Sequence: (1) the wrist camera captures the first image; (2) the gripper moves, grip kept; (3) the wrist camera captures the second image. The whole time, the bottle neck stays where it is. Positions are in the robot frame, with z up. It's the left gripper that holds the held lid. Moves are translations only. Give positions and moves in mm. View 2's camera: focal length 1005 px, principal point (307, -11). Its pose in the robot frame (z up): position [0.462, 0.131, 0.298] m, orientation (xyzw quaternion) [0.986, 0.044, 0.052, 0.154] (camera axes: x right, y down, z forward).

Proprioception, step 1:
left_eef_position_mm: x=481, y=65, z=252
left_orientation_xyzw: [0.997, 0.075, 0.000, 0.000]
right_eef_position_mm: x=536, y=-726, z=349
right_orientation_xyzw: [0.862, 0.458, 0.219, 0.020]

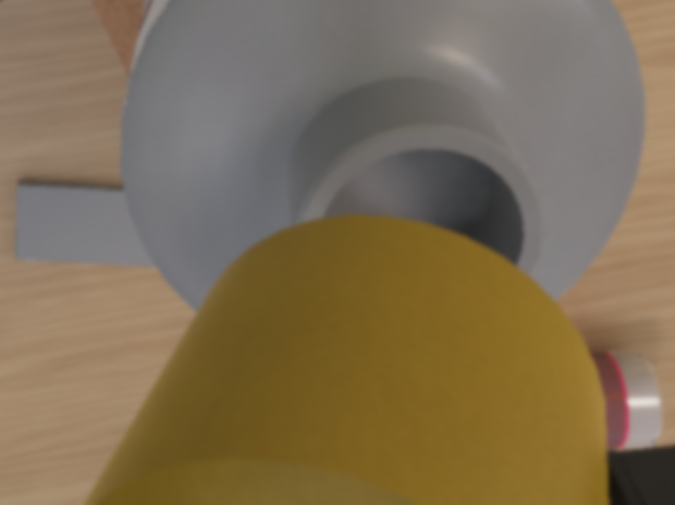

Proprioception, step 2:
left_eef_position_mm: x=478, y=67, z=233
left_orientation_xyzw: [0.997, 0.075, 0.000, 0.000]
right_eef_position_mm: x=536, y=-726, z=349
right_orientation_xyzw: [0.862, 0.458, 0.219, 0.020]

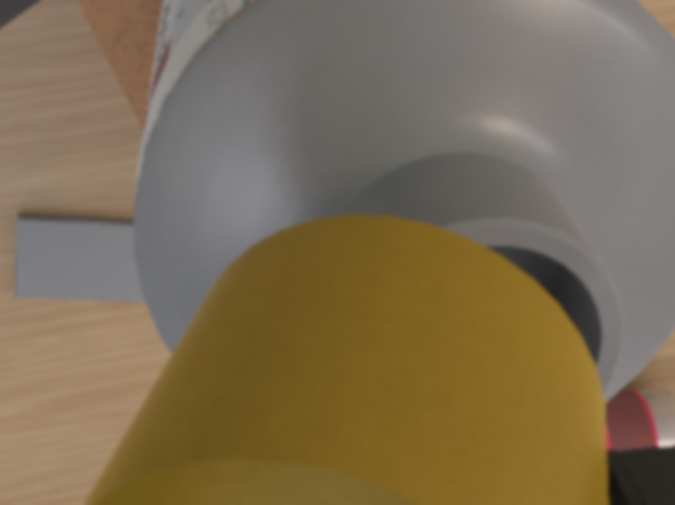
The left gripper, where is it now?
x=478, y=67, z=233
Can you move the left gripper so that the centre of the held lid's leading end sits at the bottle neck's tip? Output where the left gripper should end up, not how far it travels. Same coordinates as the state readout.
x=492, y=61, z=218
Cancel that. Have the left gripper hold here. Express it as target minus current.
x=0, y=0, z=0
